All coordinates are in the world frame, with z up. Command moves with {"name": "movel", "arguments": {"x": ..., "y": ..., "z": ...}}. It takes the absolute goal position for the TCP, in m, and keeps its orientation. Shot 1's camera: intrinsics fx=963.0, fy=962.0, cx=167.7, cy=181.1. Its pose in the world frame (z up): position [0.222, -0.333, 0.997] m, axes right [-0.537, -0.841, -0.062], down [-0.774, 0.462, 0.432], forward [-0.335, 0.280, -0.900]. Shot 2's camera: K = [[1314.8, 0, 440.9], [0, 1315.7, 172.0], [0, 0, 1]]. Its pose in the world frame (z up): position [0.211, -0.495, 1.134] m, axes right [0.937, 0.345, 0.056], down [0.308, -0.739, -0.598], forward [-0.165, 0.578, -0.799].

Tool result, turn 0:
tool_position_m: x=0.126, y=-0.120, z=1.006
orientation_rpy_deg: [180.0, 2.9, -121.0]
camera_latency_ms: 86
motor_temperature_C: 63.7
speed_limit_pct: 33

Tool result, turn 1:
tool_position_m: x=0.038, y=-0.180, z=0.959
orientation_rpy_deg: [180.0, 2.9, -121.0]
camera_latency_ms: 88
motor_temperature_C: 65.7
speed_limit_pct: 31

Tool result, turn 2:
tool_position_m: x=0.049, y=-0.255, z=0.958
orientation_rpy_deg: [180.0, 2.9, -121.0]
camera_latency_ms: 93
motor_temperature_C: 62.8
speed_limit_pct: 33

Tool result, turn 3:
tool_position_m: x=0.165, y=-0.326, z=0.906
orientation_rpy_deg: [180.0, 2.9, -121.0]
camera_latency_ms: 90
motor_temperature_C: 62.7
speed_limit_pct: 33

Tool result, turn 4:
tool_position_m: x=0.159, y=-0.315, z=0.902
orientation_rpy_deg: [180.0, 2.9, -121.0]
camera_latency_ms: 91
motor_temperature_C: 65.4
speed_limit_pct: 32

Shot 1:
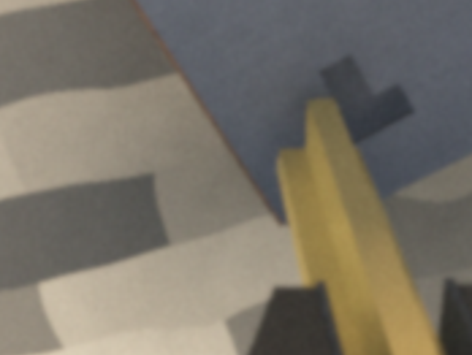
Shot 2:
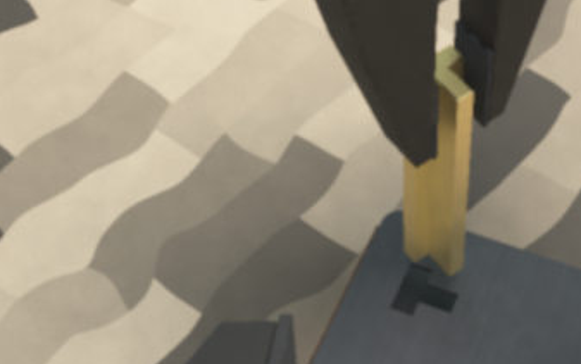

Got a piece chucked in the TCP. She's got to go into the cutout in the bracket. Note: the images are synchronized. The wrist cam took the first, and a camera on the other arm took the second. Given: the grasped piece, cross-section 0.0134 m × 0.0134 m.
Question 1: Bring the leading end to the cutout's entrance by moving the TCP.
{"name": "movel", "arguments": {"x": 0.159, "y": -0.323, "z": 0.894}}
